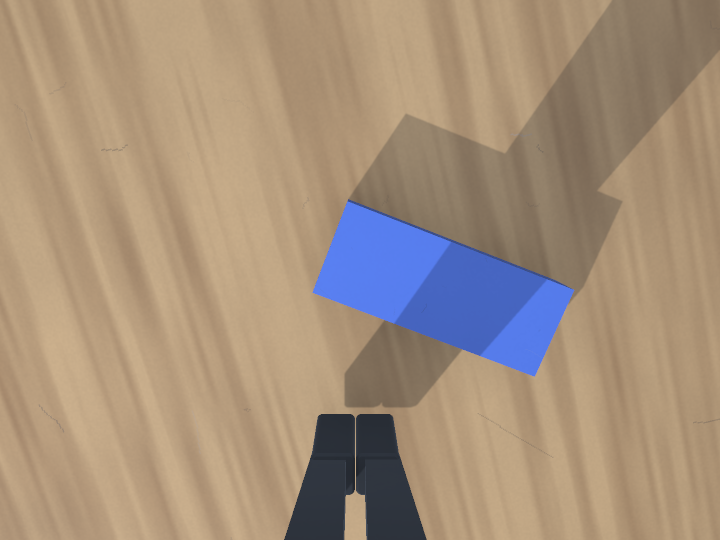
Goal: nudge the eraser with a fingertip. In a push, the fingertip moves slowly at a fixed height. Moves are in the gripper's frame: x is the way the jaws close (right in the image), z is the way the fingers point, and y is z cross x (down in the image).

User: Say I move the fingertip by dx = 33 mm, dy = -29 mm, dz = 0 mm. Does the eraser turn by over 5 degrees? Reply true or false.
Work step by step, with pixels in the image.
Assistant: The push goes from (355, 431) to (496, 315).
In the image, it goes mostly right.
The center of mass is at (439, 286).
The push's line passes below the center of mass.
Pushing right, below the center of mass, turns it counterclockwise.
Answer: true

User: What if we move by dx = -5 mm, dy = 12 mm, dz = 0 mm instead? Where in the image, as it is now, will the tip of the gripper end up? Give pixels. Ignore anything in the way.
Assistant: (333, 478)

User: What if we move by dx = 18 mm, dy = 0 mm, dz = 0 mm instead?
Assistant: (431, 430)
